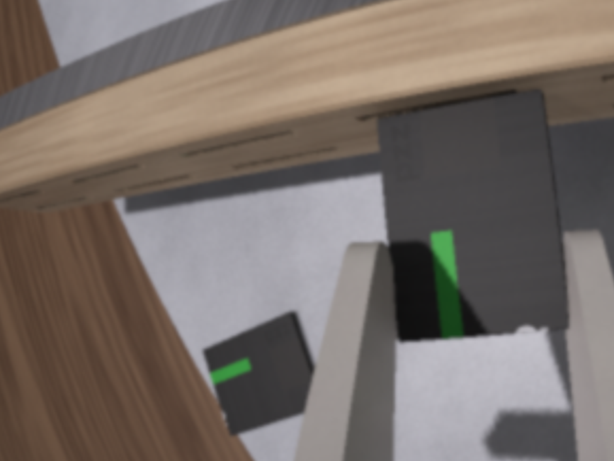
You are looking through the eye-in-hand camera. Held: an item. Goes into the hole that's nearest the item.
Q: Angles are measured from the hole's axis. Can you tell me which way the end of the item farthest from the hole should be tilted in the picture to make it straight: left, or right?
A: Left
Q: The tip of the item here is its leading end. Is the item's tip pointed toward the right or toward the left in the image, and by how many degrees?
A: Toward the left, 2°
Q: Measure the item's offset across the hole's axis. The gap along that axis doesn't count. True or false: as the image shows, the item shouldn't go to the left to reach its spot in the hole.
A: False
